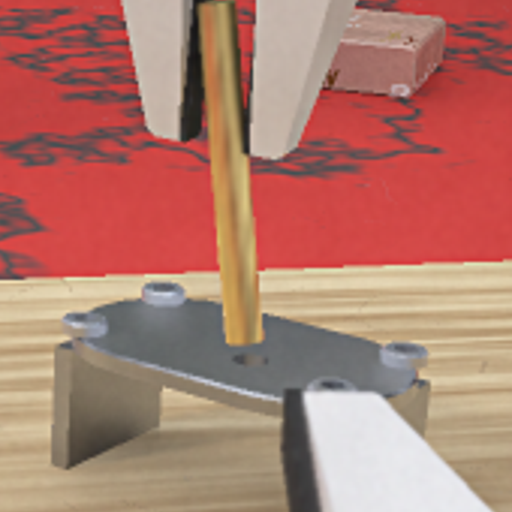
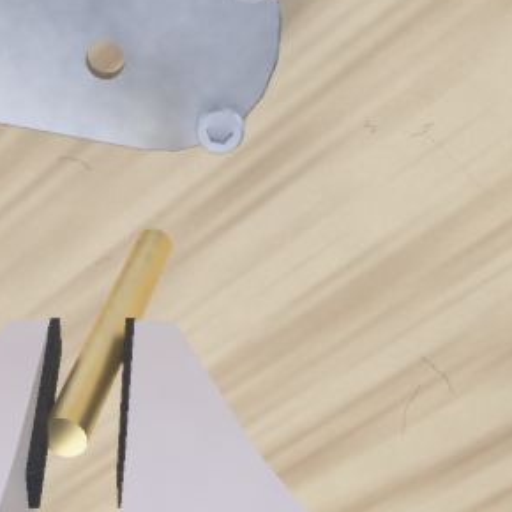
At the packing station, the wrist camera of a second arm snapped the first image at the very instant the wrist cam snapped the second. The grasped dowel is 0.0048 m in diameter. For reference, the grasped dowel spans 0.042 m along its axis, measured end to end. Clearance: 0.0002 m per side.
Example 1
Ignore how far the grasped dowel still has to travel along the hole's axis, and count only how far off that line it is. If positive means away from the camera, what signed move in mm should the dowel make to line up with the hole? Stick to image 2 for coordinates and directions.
-19.6 mm

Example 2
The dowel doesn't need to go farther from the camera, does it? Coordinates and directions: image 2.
No, it doesn't.

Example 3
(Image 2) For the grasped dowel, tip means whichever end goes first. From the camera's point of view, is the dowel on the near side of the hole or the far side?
The far side.

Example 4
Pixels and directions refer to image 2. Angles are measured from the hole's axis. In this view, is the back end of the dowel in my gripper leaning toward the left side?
Yes

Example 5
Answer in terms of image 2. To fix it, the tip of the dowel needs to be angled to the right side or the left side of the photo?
It needs to be angled to the left side.

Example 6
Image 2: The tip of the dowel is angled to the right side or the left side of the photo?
It is angled to the right side.

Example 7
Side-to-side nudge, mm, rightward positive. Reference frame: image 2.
-10.1 mm

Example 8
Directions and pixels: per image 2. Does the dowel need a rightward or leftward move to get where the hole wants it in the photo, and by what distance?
Leftward, 10.1 mm
